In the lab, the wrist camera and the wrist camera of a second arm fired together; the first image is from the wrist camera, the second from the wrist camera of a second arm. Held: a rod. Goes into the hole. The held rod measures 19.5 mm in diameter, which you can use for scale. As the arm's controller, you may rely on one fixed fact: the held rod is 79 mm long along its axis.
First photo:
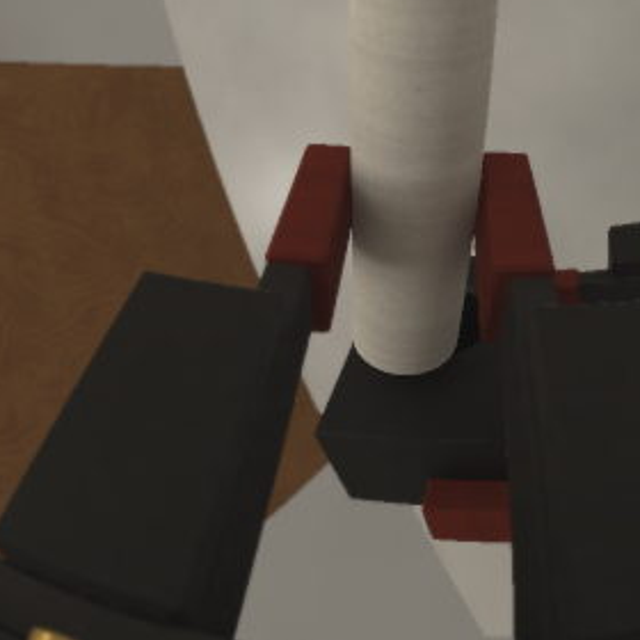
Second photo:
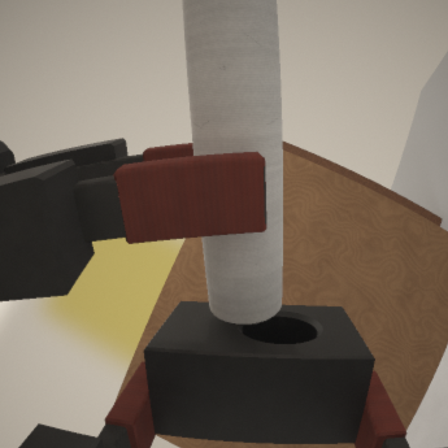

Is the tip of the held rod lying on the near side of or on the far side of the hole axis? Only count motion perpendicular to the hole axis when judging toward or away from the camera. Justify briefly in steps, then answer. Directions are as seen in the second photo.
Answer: The second photo: tip at [245, 307], hole at [280, 325]
The first photo: tip at [405, 340], hole at [441, 317]
Let g be the gap along the axis, d the offset away from the second photo's camera, and s the offset to the right in the second photo
s ≈ -9.3 mm
In the second photo it looks 4.4 mm out along the axis: 0.92 g + 0.38 d + 0.02 s = 4.4
In the first photo it looks -7.7 mm across the axis (right is positive): -0.95 d + 0.33 s = -7.7
Solving: g = 3.0 mm, d = 4.9 mm
Answer: Far side

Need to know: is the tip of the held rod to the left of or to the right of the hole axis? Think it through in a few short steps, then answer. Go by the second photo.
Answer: Tip at [245, 307], hole at [280, 325]
Gap along the axis ≈ 3.0 mm
Pushed straight in, it lands at [245, 317]
Its miss has a component of 34.8 px left
Scale that way ≈ 3.75 px/mm
Offset = 34.8 / 3.75 = 9.3 mm
Answer: Left

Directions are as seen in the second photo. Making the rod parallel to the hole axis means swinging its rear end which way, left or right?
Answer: Right

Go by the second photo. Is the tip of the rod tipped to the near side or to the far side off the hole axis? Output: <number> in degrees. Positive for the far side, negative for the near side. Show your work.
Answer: If it were straight, the rod would be seen about 70° from end-on
It's seen about 56° from end-on
Its rear end leans 70 - 56 = 14° to the near side, so its tip points to the far side
Answer: 14
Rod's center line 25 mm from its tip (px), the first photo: [411, 246]
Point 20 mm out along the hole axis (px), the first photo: [422, 242]
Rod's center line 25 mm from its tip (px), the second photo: [241, 219]
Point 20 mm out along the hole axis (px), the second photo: [284, 248]
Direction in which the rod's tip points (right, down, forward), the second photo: [0.05, 0.85, 0.52]
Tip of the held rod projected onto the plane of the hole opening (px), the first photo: [408, 350]

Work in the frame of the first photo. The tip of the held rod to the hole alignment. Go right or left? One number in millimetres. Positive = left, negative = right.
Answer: -8.0

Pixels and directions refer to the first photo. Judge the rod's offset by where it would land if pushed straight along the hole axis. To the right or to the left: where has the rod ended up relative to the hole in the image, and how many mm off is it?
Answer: To the left, 8.0 mm

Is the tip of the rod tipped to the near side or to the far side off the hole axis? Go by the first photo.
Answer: Far side

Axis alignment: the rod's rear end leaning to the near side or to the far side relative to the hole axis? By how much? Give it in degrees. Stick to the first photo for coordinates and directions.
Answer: Near side, 8°
